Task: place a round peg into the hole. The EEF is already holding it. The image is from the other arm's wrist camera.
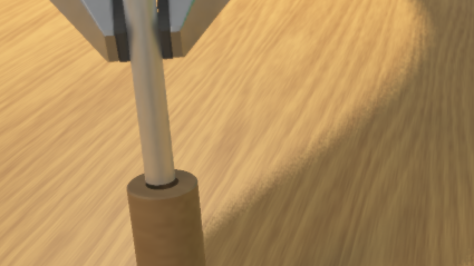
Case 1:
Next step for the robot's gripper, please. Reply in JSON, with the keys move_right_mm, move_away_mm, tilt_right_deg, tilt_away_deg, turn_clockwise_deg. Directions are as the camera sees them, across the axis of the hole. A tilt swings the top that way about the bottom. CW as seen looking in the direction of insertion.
{"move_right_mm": 0.3, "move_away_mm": -0.1, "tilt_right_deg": 0, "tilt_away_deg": 0, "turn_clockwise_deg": 0}

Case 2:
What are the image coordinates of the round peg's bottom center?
x=160, y=178

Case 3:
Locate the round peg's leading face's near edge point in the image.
x=161, y=184

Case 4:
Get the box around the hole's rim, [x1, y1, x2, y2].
[145, 175, 178, 189]

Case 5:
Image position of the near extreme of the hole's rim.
x=163, y=189

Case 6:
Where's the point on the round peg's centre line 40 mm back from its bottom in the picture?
x=141, y=16

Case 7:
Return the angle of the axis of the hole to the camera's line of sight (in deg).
65°

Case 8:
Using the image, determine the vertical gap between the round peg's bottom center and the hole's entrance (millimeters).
1.1 mm

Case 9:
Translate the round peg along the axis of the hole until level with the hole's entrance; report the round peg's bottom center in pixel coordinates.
x=160, y=182

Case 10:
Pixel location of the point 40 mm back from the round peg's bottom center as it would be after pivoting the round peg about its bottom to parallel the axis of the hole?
x=141, y=16
